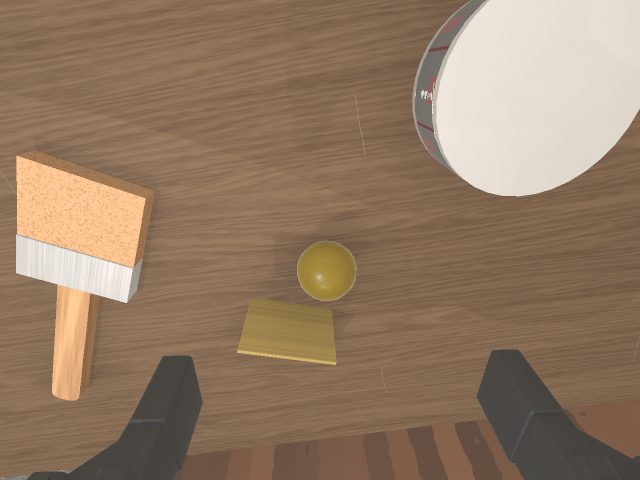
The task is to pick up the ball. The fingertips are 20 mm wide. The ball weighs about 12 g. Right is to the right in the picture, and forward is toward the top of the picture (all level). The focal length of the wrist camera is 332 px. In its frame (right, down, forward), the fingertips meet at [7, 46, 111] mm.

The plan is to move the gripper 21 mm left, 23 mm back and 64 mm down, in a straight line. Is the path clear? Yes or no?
Yes

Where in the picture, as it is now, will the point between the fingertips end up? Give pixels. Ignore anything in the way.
[291, 309]

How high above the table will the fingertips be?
36 mm

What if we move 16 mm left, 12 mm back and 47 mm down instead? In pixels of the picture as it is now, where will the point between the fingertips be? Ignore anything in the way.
[299, 315]

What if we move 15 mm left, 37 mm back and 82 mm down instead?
[302, 310]

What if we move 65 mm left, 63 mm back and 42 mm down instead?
[208, 398]

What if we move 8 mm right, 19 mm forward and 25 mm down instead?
[358, 285]
